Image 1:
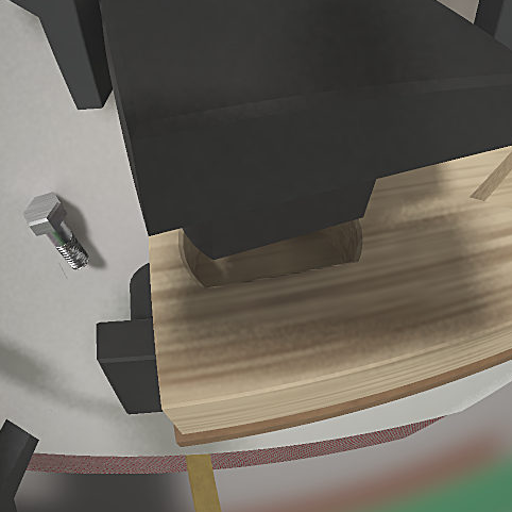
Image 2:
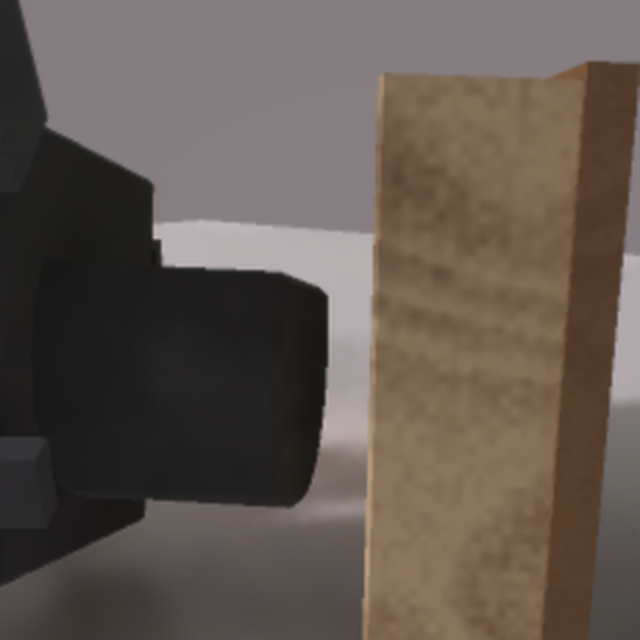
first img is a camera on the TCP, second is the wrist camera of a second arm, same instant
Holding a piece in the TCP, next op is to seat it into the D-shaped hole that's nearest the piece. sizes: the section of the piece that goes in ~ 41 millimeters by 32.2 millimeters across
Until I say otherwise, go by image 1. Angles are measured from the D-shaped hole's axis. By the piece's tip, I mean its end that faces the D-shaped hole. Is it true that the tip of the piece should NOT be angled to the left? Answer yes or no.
yes
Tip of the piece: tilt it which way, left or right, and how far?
4° to the right
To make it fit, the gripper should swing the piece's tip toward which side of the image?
Right
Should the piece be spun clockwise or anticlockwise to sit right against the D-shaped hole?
clockwise
